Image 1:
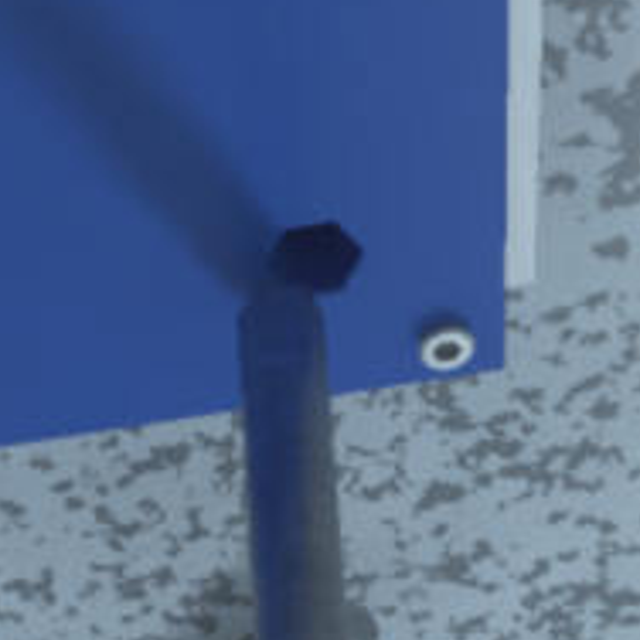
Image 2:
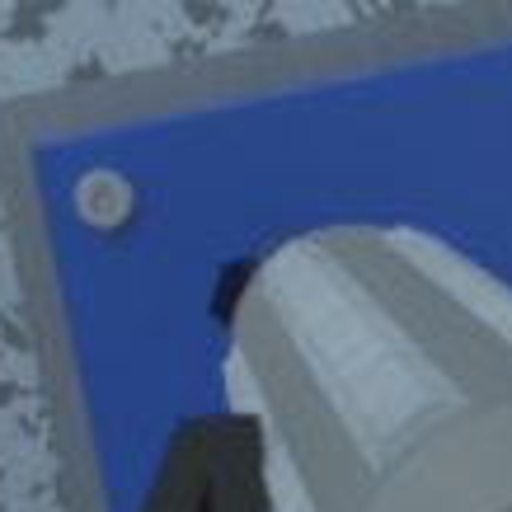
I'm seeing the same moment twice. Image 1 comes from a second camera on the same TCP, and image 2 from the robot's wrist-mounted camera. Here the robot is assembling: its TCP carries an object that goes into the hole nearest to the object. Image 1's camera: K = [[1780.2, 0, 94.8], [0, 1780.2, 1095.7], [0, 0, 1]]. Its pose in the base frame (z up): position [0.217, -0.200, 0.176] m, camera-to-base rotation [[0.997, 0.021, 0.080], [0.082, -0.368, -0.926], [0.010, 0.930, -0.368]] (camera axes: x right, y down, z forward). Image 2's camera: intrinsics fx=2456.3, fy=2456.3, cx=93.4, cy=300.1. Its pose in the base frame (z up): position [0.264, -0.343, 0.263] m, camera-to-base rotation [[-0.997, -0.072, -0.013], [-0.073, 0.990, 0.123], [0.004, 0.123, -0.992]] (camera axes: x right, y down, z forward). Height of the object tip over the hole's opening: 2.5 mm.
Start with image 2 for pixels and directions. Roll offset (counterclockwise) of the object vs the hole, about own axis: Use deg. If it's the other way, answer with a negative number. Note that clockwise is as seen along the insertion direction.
-12

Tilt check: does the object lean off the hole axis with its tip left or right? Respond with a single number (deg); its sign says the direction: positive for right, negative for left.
0

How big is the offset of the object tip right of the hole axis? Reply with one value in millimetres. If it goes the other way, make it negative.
2.8

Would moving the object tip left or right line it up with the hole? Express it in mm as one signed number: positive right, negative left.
-2.8

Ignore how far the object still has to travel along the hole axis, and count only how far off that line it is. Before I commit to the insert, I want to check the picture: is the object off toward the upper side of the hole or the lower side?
It's off toward the upper side in the picture.

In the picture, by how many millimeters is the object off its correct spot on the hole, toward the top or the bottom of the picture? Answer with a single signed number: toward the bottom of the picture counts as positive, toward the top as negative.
-3.2 mm
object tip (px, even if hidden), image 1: (279, 311)
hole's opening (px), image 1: (313, 261)
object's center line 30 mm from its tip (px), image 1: (297, 585)
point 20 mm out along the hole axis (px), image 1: (326, 439)
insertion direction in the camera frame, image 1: [-0.01, -0.93, 0.37]
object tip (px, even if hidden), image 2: (292, 267)
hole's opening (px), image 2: (257, 300)
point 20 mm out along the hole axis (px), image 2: (275, 331)
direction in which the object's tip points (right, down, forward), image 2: [0.00, -0.12, 0.99]
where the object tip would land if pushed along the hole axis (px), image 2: (290, 264)
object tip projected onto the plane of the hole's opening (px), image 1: (278, 289)

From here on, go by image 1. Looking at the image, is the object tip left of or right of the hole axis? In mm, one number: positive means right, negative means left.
-3.3

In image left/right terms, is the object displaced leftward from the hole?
Yes
